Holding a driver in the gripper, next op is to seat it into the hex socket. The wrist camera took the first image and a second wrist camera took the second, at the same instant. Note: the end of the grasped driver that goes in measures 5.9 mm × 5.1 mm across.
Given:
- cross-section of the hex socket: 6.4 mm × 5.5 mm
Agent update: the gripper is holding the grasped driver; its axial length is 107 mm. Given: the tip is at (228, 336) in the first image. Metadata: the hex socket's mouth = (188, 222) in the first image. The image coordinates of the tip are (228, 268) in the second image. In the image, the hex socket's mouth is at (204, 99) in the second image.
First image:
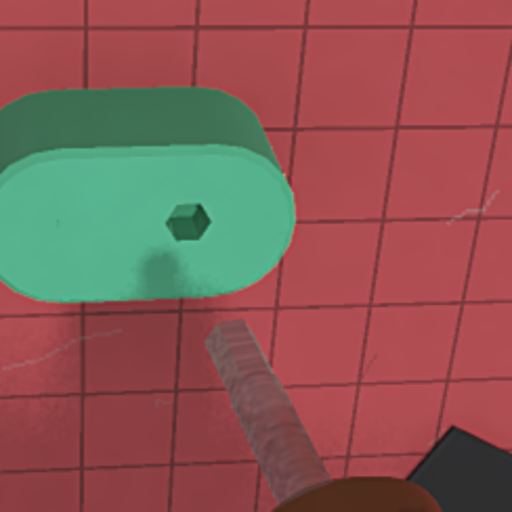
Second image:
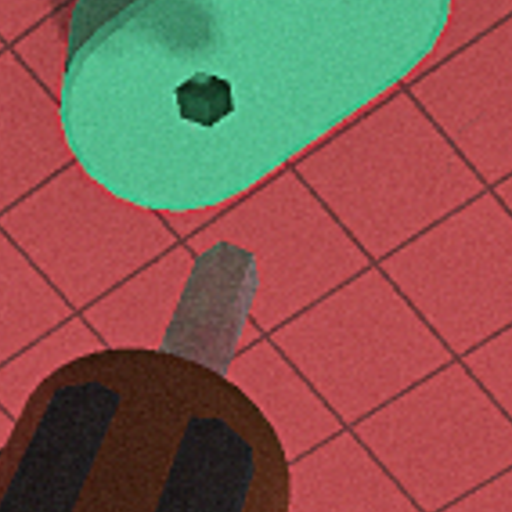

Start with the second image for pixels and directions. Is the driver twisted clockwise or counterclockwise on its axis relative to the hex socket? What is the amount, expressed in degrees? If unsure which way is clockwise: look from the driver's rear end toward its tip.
Counterclockwise, 2 degrees
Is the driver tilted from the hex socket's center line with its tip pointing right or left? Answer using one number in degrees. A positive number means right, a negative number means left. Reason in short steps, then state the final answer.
Tip at (228, 268)
30 mm back along its center line: (159, 444)
If it were straight, that would be at (233, 448)
The difference has a component of 74.3 px left
At about 13.16 px/mm, that's 74.3 / 13.16 = 5.6 mm
Its rear end leans asin(5.6 / 30) = 11° that way, so its tip points right
Answer: 11
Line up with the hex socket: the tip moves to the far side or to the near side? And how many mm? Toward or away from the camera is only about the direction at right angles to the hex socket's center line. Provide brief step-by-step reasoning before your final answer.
The second image: tip at (228, 268), hex socket at (204, 99)
The first image: tip at (228, 336), hex socket at (188, 222)
Let g be the gap along the axis, d the offset away from the second image's camera, and s the offset to the right in the second image
s ≈ 2.0 mm
In the second image it looks 15.0 mm out along the axis: 0.39 g + 0.92 d - 0.01 s = 15.0
In the first image it looks 13.5 mm out along the axis: 0.48 g - 0.5 d - 0.72 s = 13.5
Solving: g = 33.4 mm, d = 2.2 mm
Answer: Near side, 2.2 mm
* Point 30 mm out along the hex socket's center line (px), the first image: (224, 342)
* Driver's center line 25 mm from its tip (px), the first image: (304, 491)
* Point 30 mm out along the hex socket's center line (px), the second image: (205, 231)
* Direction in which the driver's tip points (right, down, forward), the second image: [0.34, -0.38, 0.86]
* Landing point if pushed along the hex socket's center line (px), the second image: (224, 118)
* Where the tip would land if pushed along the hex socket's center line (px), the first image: (187, 203)
